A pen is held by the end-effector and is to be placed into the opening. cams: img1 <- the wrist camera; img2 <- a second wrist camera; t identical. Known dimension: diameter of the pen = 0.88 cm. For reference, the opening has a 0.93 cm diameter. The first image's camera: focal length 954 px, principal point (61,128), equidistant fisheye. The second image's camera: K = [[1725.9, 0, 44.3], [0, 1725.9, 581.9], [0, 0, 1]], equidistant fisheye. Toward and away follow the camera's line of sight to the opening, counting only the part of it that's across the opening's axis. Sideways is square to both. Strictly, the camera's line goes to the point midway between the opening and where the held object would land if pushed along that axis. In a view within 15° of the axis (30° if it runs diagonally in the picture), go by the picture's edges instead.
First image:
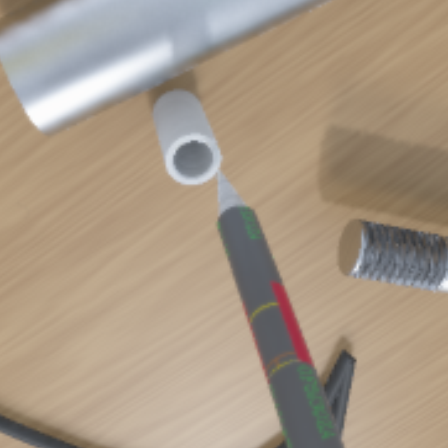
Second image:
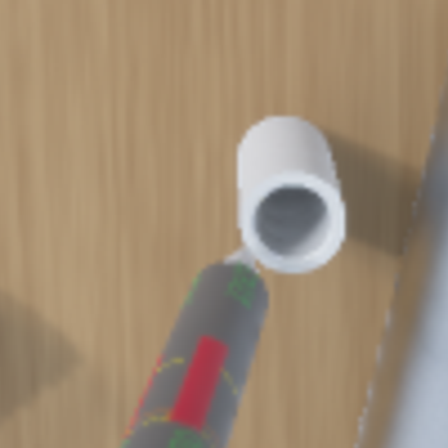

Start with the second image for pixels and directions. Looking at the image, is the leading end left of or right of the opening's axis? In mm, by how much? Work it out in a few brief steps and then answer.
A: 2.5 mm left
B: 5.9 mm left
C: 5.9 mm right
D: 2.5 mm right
Leading end at (247,249), opening at (293,223)
Gap along the axis ≈ 1.2 mm
Pushed straight in, it lands at (247,246)
Its miss has a component of 48.4 px left
Scale that way ≈ 8.21 px/mm
Offset = 48.4 / 8.21 = 5.9 mm
Answer: B
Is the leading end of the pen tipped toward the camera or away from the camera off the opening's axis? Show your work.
Leading end at (247,249)
50 mm back along its center line: (193,396)
If it were straight, that would be at (256,417)
The difference has a component of 25.5 px toward the camera
At about 9.67 px/mm, that's 25.5 / 9.67 = 2.6 mm
Its tail end leans asin(2.6 / 50) = 3° that way, so its leading end points away from the camera
Answer: away
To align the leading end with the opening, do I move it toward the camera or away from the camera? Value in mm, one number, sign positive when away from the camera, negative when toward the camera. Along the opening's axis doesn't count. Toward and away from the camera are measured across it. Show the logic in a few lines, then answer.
The second image: leading end at (247,249), opening at (293,223)
The first image: leading end at (218,171), opening at (193,159)
Let g be the gap along the axis, d the offset away from the second image's camera, and s the offset to the right in the second image
s ≈ -5.9 mm
In the second image it looks 2.4 mm out along the axis: 0.31 g + 0.95 d + 0.04 s = 2.4
In the first image it looks 4.4 mm out along the axis: 0.45 g - 0.37 d - 0.81 s = 4.4
Solving: g = 1.1 mm, d = 2.4 mm
Answer: -2.4
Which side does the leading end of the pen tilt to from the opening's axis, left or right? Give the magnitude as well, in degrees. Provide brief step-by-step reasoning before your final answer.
Leading end at (247,249)
50 mm back along its center line: (193,396)
If it were straight, that would be at (256,417)
The difference has a component of 60.4 px left
At about 10.54 px/mm, that's 60.4 / 10.54 = 5.7 mm
Its tail end leans asin(5.7 / 50) = 7° that way, so its leading end points right
Answer: right, 7°
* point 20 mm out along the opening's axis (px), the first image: (207,200)
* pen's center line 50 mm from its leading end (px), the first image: (270,315)
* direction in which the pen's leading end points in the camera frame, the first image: [-0.06, -0.50, 0.86]
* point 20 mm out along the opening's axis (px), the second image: (301,277)
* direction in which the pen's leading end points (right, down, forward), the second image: [0.21, -0.45, 0.87]
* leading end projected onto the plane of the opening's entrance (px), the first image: (217,169)
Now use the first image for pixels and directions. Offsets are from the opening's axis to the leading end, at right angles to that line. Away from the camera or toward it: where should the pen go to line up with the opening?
Toward it
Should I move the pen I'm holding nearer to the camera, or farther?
I should move it nearer.
